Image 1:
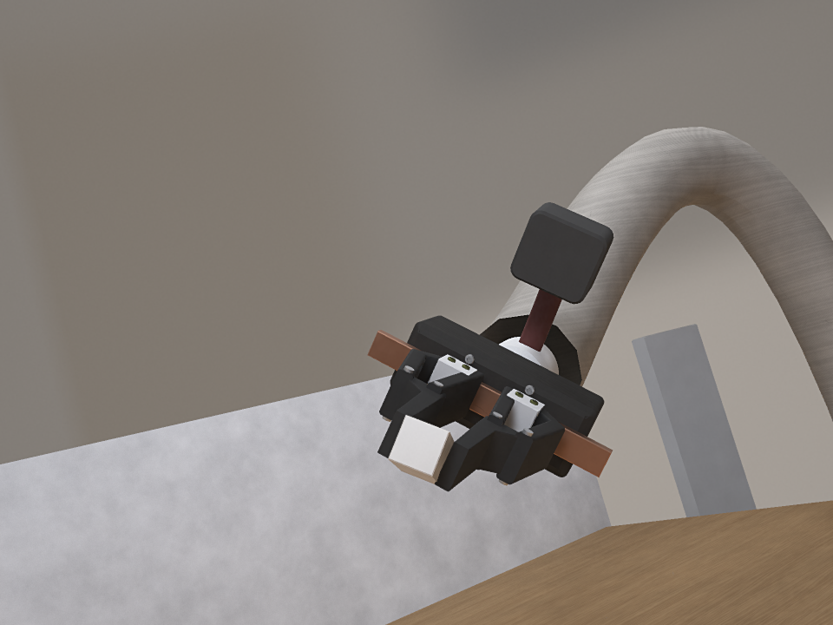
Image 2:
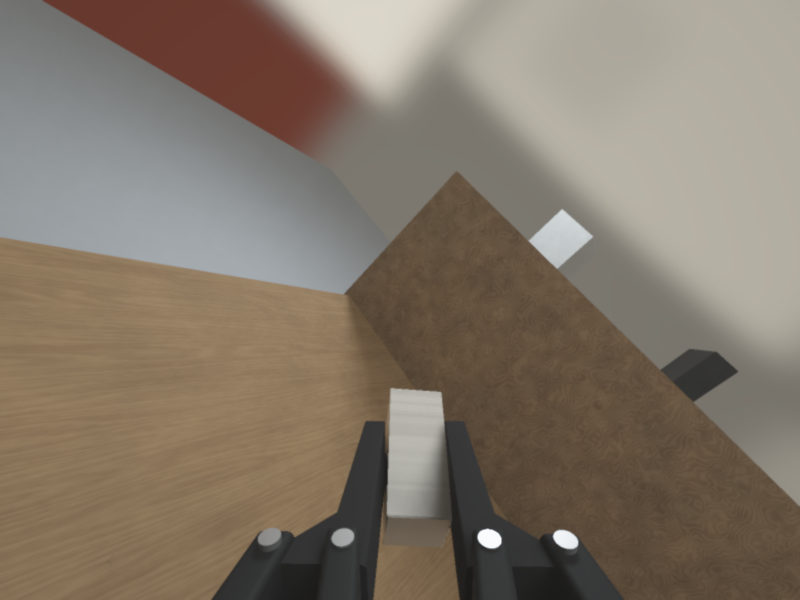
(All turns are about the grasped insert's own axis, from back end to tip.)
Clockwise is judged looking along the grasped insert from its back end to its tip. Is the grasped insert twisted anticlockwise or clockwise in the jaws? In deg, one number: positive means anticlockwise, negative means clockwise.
-7

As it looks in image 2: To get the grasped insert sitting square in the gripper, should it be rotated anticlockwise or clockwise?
anticlockwise

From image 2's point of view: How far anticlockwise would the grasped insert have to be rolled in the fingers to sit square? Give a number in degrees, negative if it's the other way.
7
